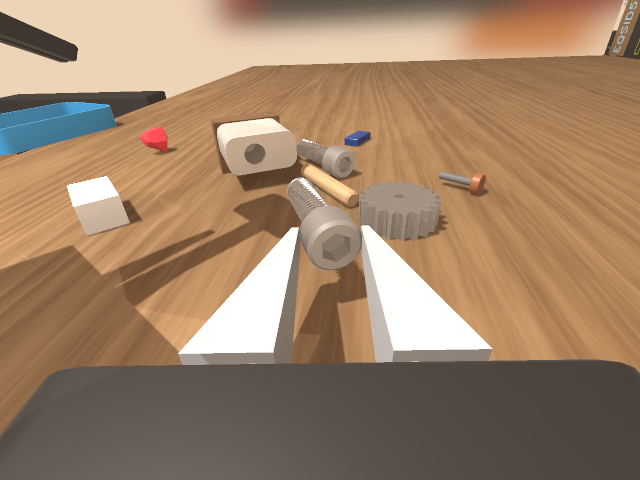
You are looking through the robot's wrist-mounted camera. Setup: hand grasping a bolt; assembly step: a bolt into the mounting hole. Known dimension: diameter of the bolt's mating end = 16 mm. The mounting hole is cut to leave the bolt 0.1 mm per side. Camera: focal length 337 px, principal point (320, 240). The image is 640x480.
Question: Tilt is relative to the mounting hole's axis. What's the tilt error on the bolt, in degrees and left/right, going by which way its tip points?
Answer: 5° right
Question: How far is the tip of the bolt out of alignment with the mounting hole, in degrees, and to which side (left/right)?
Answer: 5 degrees, right
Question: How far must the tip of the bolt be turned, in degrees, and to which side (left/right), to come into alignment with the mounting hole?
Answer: 5 degrees, left
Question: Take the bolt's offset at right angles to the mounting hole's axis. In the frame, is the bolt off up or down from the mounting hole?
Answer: up
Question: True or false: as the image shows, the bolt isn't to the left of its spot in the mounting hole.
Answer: True
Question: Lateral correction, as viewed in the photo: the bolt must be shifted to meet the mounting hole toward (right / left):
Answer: Left
